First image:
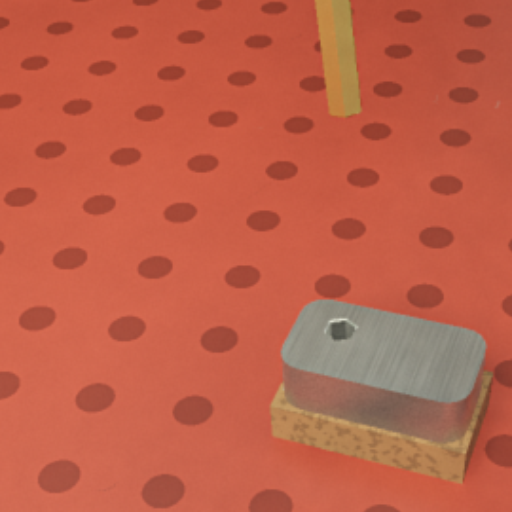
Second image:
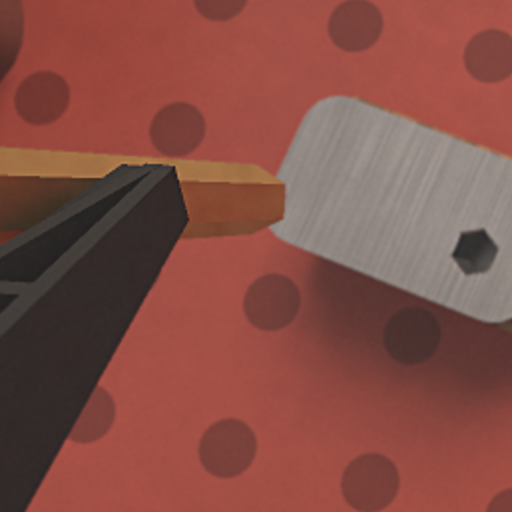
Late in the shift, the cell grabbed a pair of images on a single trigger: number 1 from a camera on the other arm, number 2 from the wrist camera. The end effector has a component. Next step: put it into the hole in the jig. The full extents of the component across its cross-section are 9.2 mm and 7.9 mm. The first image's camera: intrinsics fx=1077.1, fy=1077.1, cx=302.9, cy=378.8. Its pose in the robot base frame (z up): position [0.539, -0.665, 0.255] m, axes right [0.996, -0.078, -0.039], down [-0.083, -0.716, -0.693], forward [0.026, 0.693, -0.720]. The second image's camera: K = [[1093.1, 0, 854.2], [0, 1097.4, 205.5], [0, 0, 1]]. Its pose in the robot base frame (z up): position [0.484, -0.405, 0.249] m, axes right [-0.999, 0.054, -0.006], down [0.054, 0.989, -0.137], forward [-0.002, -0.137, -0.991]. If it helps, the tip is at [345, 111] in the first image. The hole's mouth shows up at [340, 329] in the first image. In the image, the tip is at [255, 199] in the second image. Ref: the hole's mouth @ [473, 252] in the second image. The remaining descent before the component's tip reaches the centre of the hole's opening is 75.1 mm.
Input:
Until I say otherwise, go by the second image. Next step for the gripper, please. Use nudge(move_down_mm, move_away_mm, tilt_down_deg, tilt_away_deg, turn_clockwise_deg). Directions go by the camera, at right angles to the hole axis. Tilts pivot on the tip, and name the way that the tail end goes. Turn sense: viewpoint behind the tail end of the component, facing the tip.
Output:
nudge(-0.8, -2.2, -7, 7, 18)

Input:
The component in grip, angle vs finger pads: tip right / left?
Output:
left

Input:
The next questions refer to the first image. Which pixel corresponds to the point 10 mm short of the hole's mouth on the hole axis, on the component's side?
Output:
[340, 304]

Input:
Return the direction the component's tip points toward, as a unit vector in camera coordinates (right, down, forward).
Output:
[0.13, 0.78, 0.61]

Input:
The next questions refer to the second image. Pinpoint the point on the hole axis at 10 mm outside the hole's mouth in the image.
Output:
[455, 247]

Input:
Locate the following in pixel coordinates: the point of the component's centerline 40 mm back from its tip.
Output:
[62, 199]

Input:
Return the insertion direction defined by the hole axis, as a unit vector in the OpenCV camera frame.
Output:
[0.01, 0.14, 0.99]

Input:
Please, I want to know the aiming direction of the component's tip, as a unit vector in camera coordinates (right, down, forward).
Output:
[-0.09, -0.01, 1.00]

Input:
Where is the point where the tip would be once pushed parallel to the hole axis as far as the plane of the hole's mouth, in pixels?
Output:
[461, 253]

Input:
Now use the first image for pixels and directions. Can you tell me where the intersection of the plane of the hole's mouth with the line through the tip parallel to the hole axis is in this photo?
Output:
[348, 328]
